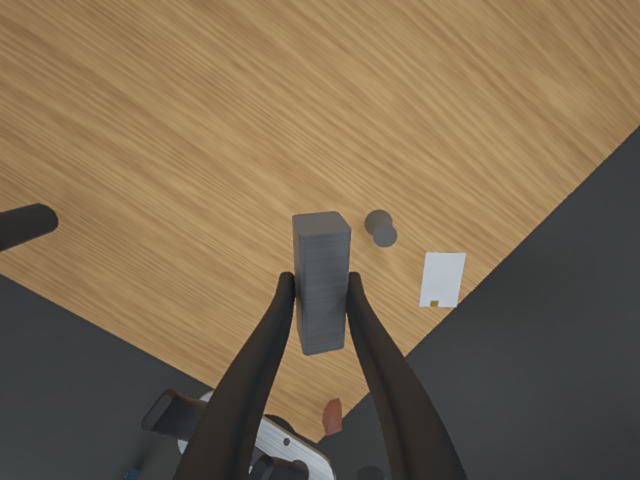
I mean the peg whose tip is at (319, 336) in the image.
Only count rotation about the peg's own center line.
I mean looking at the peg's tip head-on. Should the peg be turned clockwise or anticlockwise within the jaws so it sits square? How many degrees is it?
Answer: 14° anticlockwise

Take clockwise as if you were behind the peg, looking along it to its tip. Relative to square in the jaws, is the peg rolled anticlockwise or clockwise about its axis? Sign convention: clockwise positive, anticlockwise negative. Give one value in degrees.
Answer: -14
